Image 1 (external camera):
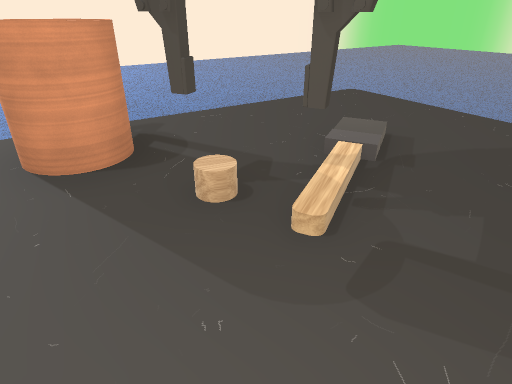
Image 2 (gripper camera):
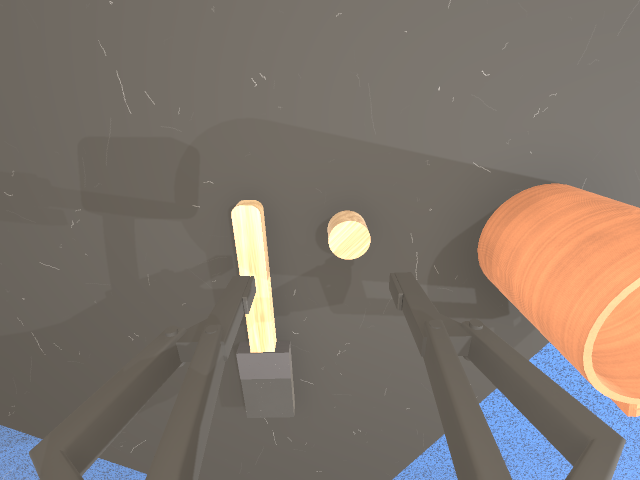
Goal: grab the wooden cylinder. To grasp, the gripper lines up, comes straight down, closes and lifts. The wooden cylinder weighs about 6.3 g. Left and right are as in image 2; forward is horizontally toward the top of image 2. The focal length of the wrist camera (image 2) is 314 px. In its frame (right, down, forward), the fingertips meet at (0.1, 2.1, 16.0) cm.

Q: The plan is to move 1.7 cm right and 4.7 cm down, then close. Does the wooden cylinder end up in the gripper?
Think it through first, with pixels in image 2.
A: Open fingertips: (295, 245) and (400, 243)
Their height above the table: 1.1 cm
Way in: clear.
The fingers overlap it by 0.9 cm from their tips.
Width at the pads: 2.4 cm
Once gripped, the pads press on it about 10° from head-on.
Weight: about 6.3 g
Center of mass: (348, 234), 0.7 cm horizontally from the middle of where it's gripped
The pads can hold that.
Answer: Yes
